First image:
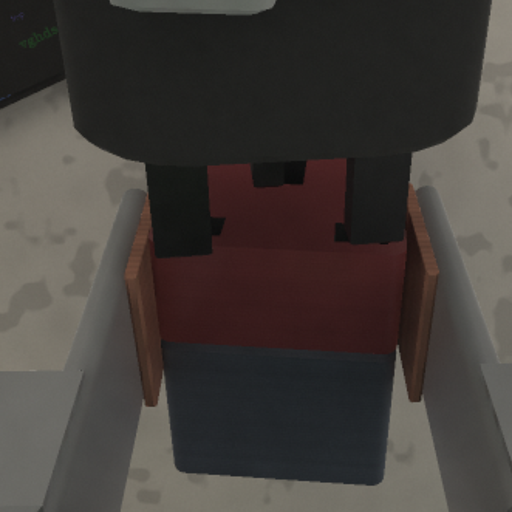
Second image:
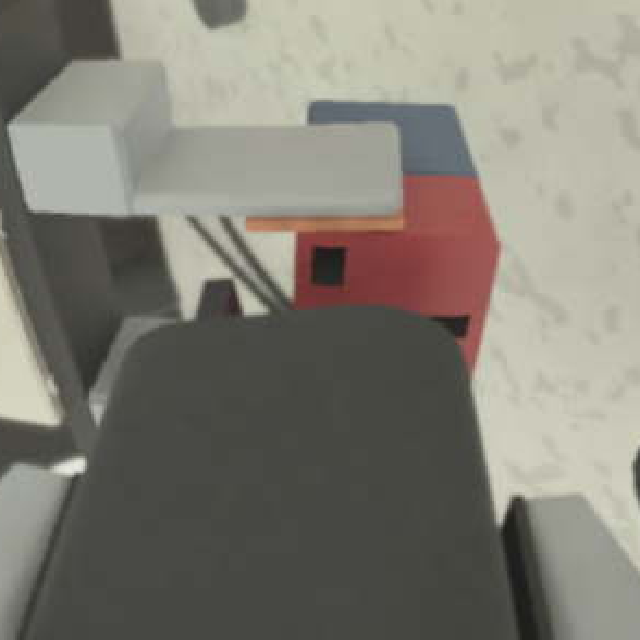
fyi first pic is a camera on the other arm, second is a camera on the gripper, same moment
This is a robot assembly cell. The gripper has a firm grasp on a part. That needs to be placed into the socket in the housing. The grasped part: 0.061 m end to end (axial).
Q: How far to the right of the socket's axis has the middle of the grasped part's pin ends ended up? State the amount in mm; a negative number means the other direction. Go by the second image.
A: -11.6

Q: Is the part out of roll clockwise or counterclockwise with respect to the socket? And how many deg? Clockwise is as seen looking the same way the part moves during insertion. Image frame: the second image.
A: Counterclockwise, 12°

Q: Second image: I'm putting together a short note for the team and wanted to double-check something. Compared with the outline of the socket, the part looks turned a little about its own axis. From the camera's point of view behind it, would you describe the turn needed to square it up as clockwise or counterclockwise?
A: Clockwise

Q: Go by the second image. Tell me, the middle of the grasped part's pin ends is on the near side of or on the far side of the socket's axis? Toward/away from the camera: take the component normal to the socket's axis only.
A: Near side

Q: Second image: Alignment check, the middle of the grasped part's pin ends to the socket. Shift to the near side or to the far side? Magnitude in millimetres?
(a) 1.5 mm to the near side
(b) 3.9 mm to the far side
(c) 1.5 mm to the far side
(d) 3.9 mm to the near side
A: c
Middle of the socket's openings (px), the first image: [285, 194]
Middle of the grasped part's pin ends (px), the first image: [271, 202]
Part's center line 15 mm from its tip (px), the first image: [270, 91]
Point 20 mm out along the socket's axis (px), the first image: [285, 61]
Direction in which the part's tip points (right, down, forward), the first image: [-0.01, 0.86, 0.50]
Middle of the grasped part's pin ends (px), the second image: [309, 345]
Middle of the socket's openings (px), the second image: [389, 326]
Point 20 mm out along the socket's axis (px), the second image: [397, 426]
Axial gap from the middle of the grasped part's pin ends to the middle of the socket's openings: 5.4 mm
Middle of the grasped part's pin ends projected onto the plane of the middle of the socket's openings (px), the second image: [310, 320]
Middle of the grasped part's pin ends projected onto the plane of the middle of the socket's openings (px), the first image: [272, 237]
